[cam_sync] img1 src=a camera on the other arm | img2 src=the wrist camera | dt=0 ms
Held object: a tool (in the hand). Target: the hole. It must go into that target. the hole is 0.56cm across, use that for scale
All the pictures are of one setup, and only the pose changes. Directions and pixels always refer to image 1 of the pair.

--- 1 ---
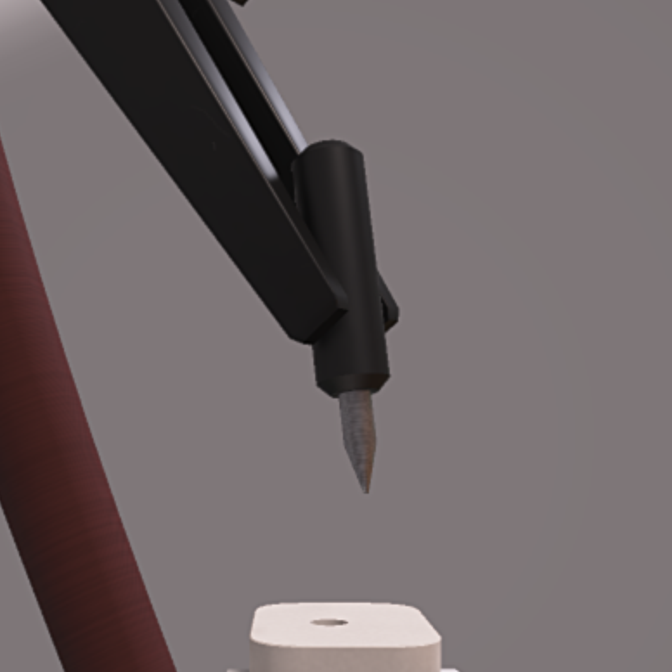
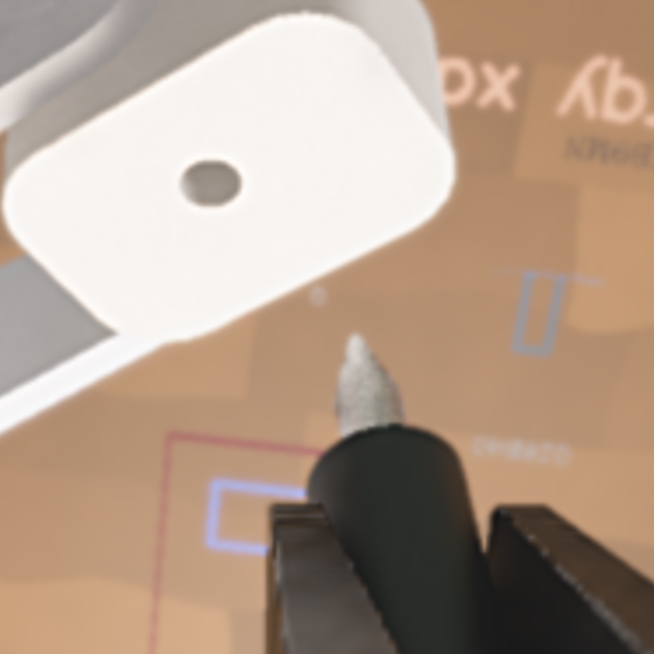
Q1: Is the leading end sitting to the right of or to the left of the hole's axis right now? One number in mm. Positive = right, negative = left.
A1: +6

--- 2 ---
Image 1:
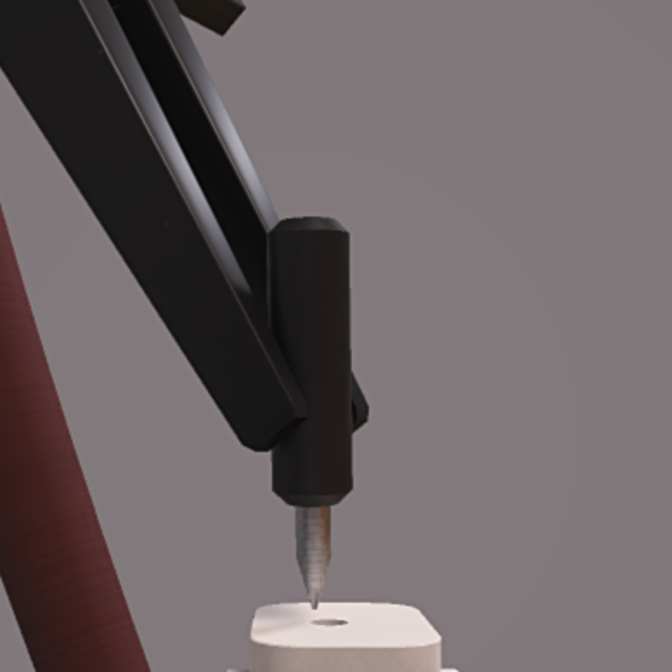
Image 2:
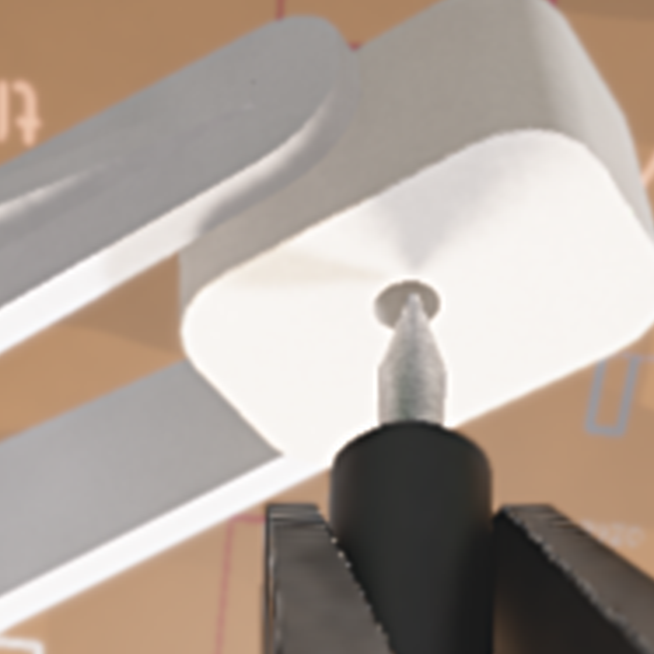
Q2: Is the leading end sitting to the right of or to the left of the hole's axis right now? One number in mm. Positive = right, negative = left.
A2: -2

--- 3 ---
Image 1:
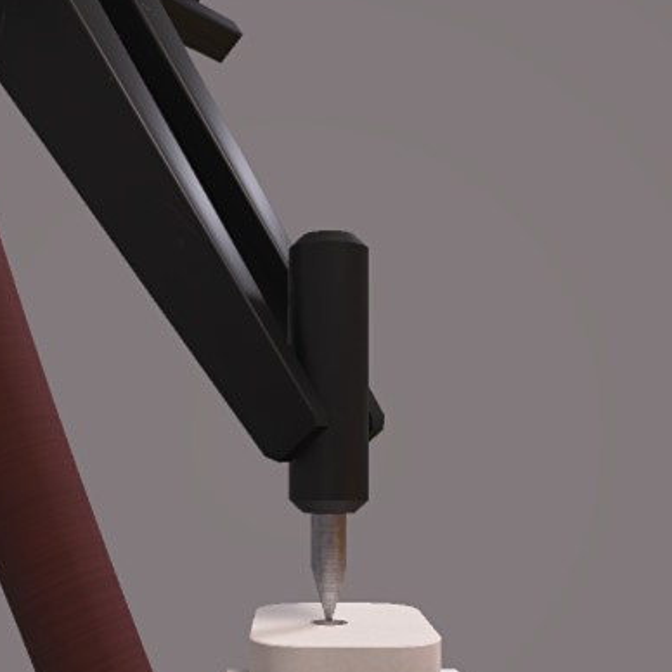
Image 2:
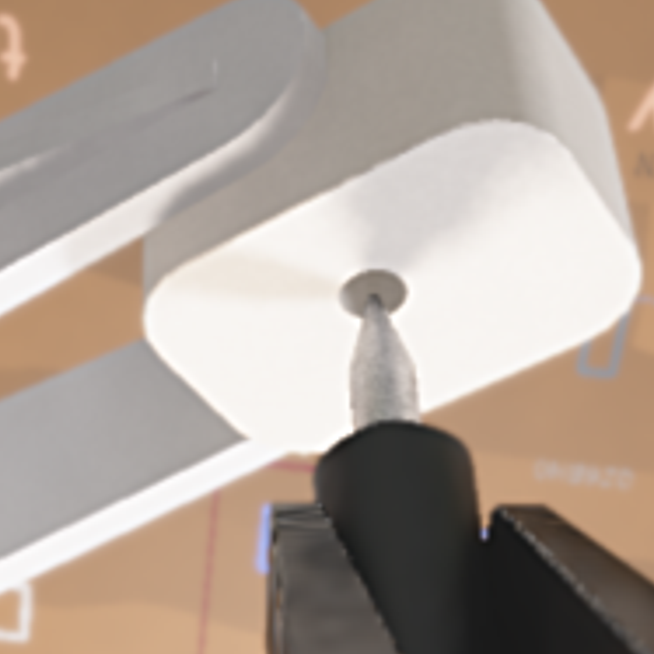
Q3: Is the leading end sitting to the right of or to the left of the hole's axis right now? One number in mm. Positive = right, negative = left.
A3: 0

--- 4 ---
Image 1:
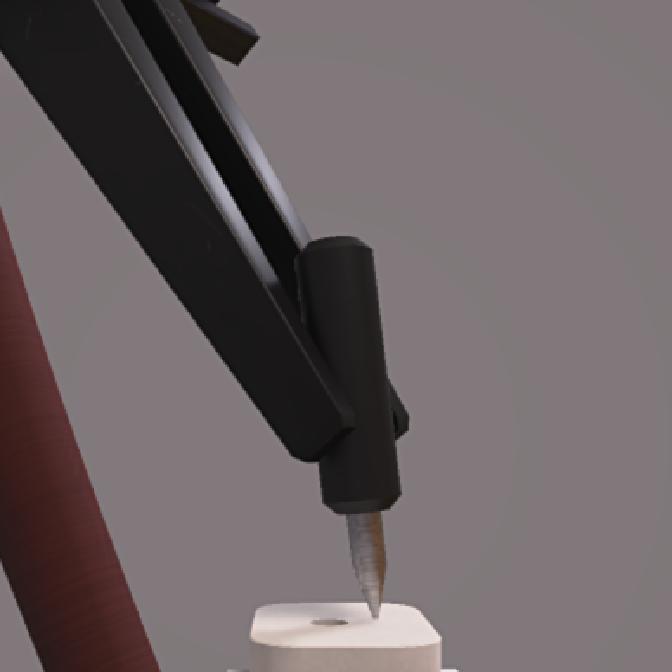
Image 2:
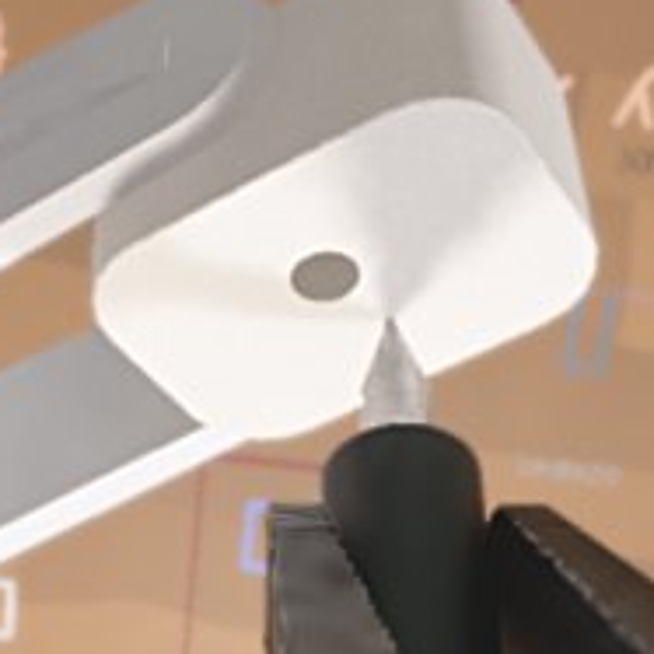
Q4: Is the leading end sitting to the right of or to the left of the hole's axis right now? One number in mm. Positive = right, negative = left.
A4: +7

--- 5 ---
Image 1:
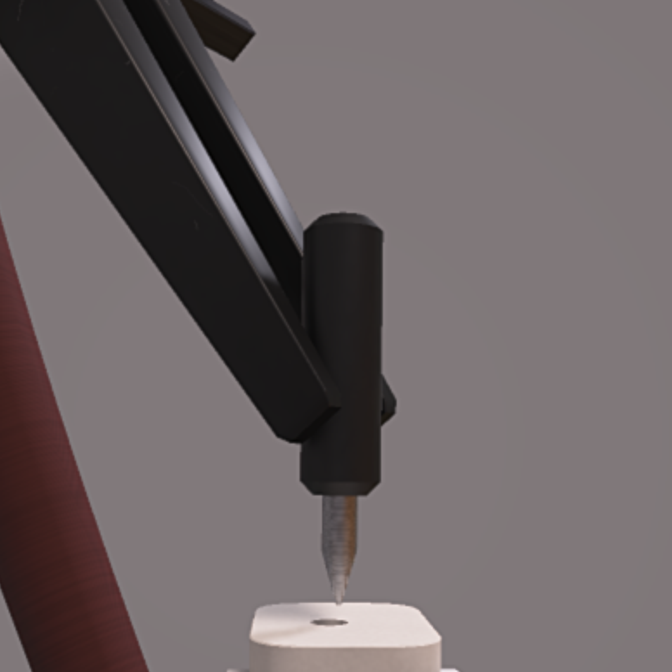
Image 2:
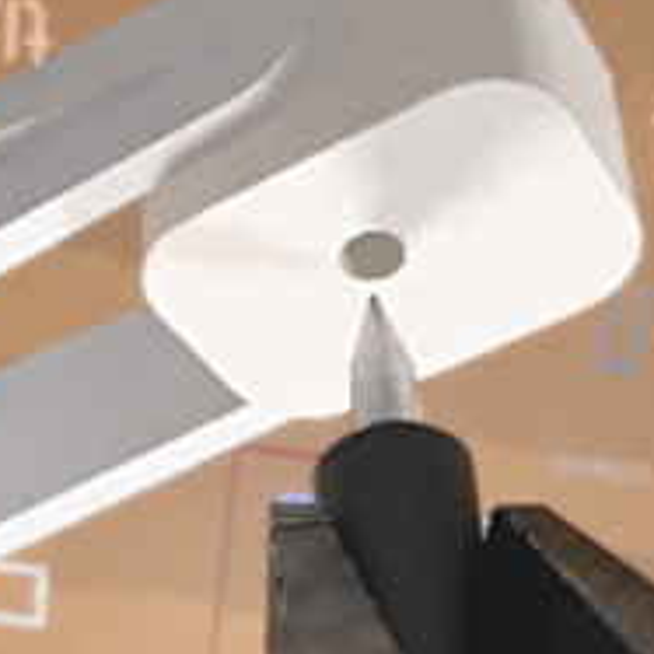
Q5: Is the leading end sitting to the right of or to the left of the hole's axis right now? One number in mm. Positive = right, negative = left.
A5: +1

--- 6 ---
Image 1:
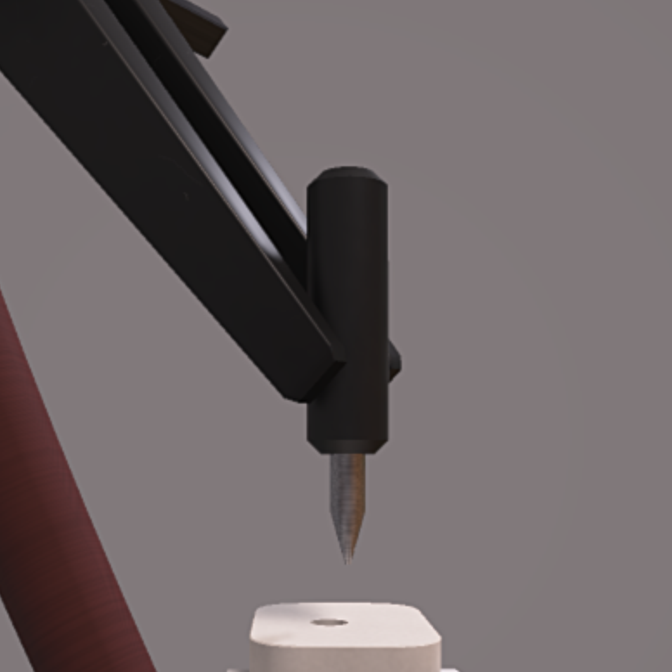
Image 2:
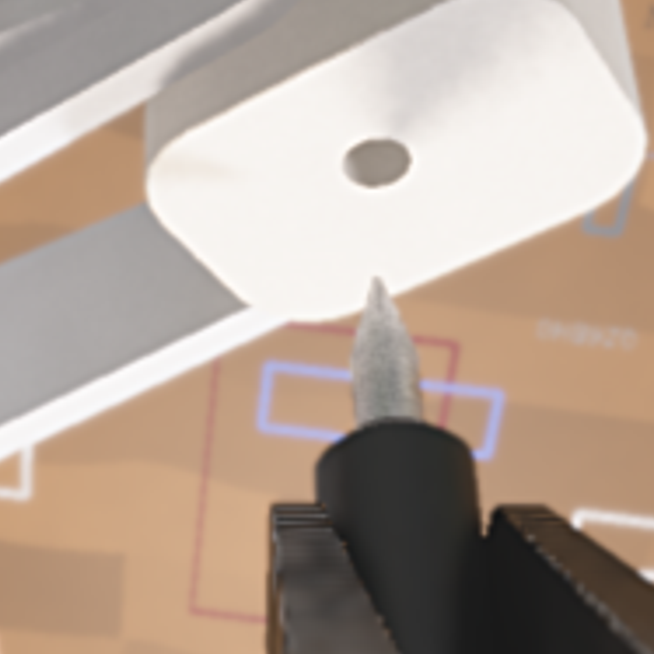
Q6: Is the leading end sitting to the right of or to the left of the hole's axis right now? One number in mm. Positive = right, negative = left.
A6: +3
